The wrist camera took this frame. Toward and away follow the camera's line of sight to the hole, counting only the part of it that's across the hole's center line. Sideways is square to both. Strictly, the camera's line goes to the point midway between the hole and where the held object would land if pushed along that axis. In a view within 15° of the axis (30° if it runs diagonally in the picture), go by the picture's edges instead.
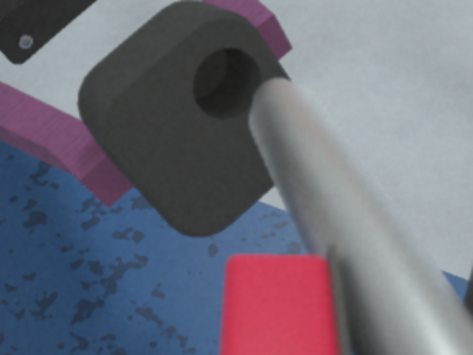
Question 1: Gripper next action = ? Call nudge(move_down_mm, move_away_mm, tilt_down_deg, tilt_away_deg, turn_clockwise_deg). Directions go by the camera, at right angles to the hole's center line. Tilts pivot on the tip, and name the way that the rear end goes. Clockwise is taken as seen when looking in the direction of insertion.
nudge(1.6, -0.4, -13, 7, 0)
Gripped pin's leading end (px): (276, 100)
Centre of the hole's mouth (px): (227, 84)
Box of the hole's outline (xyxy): [192, 47, 261, 119]
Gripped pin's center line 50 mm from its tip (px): (397, 312)
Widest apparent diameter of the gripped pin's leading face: 48 px
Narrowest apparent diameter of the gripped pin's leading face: 43 px
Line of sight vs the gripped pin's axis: 26°
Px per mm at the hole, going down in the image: 5.9
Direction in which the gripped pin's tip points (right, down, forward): [-0.21, -0.50, 0.84]
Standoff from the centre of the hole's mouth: 16 mm
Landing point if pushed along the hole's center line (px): (234, 77)
